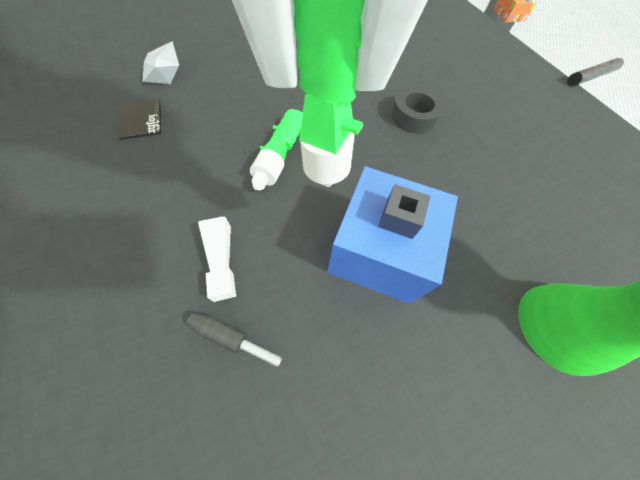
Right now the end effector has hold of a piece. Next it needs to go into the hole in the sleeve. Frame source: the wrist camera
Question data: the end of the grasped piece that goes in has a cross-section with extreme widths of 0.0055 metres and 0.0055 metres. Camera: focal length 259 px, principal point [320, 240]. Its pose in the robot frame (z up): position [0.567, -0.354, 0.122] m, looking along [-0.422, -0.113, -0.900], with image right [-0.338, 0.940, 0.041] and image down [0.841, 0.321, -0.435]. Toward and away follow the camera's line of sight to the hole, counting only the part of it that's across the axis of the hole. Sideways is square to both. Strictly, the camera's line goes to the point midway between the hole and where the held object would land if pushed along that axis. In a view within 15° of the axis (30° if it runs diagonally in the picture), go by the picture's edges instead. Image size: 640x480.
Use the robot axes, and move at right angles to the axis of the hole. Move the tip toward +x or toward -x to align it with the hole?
-x
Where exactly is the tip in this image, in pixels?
[326, 182]
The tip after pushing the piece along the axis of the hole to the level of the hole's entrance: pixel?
[325, 191]
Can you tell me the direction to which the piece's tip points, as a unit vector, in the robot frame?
[-0.02, 0.06, -1.00]
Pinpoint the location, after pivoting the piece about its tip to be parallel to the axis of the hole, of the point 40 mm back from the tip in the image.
[338, 64]
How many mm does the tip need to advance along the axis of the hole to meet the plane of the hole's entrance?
5.3 mm
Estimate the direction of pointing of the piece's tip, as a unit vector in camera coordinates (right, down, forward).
[0.02, 0.44, 0.90]
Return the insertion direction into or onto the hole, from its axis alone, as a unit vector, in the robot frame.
[0.00, 0.00, -1.00]
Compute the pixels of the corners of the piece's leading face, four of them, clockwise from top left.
[324, 178], [332, 181], [328, 187], [321, 184]
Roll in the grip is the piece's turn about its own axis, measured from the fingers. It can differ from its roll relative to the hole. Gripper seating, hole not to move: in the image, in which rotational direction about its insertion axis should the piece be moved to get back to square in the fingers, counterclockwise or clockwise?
Counterclockwise
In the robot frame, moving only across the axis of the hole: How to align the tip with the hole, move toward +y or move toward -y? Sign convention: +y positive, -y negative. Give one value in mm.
30.1
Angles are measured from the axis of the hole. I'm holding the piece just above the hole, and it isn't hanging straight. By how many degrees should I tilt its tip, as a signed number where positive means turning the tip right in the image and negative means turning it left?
-3°
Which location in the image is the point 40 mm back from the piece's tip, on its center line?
[326, 63]
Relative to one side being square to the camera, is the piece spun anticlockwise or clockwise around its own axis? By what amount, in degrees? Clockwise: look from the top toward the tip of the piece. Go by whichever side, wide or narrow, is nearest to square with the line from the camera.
clockwise, 27 degrees
